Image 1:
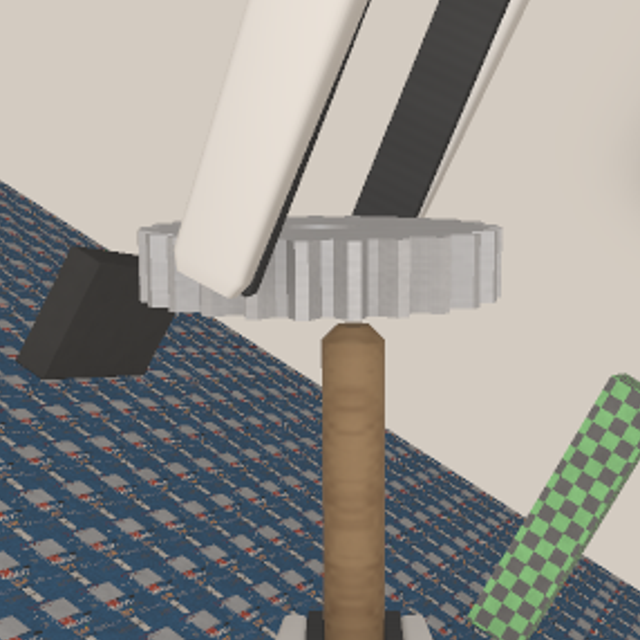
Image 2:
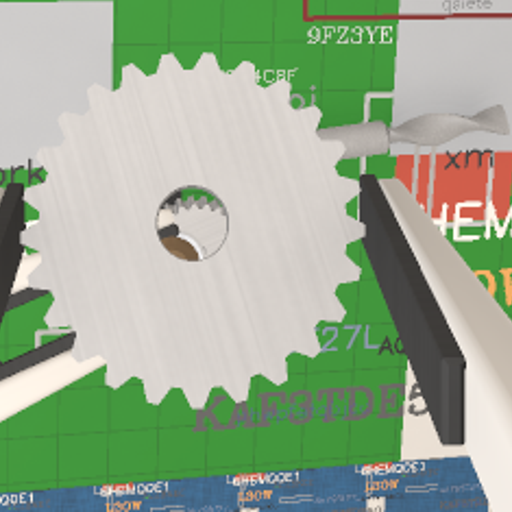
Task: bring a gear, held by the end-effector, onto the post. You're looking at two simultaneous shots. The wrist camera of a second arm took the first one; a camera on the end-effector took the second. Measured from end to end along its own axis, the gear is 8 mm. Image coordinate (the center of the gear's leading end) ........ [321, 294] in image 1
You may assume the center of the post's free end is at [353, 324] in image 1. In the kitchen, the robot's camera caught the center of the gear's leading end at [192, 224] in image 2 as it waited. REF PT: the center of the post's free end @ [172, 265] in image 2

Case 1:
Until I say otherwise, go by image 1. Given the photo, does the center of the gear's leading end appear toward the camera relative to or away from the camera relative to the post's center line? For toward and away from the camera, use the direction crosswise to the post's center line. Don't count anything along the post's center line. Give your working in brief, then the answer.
Leading end at [321, 294], post at [353, 324]
Gap along the axis ≈ 2.9 mm
Pushed straight on, it lands at [321, 319]
Its miss has a component of 5.7 px away from the camera
Scale that way ≈ 1.35 px/mm
Offset = 5.7 / 1.35 = 4.2 mm
So: Away
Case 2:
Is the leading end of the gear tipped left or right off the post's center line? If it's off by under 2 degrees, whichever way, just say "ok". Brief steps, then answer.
Leading end at [321, 294]
10 mm back along its center line: [320, 205]
If it were straight, that would be at [320, 205]
The difference has a component of 0.0 px right
At about 8.93 px/mm, that's 0.0 / 8.93 = 0.0 mm
Its tail end leans asin(0.0 / 10) = 0° that way
So: ok
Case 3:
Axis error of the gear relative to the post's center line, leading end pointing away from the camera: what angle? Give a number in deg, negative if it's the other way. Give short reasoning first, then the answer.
If it were straight, the gear would be seen about 83° from end-on
It's seen about 83° from end-on
Its tail end leans 83 - 83 = 0°
So: 0
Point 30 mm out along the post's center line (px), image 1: [352, 43]
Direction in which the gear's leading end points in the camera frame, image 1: [0.00, 0.98, 0.18]
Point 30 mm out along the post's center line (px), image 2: [168, 270]
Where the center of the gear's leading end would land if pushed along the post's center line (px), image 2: [192, 224]
